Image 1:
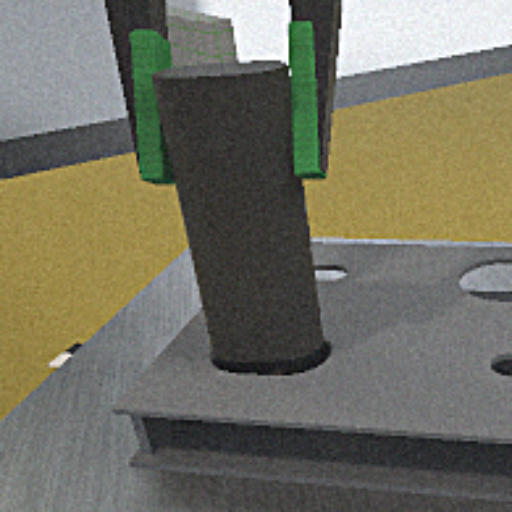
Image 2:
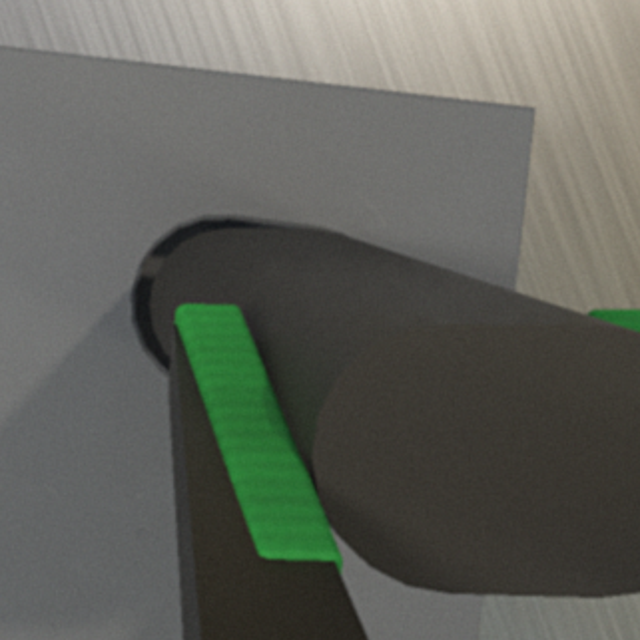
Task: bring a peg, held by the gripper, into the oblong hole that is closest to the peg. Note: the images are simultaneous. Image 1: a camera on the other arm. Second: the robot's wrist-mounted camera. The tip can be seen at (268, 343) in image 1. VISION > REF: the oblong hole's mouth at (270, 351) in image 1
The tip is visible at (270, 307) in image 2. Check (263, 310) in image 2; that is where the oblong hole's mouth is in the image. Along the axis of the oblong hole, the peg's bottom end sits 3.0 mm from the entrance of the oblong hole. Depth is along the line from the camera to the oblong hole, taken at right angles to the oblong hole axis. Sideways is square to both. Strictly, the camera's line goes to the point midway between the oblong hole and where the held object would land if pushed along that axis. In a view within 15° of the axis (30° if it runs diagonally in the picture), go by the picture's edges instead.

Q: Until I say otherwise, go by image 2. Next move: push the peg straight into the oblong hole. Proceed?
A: Not yet. Roll the peg 7.2° clockwise, as seen from its tail end. Then slide it straight in.
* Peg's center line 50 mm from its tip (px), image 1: (234, 151)
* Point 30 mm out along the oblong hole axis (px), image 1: (252, 246)
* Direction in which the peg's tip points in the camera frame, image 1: [0.06, 0.85, 0.52]
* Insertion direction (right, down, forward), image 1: [0.05, 0.83, 0.55]
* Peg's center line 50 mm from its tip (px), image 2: (427, 402)
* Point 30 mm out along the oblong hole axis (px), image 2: (336, 347)
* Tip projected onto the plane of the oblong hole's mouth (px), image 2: (264, 304)
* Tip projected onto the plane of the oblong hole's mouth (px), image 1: (269, 352)
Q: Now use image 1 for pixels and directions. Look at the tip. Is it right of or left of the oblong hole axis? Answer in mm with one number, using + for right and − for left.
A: -0.4
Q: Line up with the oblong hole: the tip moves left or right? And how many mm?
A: Right, 0.4 mm
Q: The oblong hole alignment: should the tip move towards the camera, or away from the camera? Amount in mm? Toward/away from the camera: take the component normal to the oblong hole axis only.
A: Away, 0.8 mm
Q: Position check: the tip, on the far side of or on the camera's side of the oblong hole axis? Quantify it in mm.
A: Camera's side, 0.8 mm
